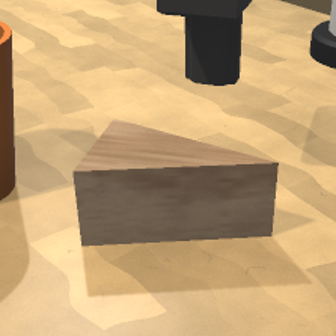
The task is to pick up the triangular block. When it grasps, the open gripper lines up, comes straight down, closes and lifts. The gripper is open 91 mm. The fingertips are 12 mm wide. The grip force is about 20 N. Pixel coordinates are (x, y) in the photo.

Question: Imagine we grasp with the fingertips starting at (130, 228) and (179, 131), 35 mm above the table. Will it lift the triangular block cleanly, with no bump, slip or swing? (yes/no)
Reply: yes
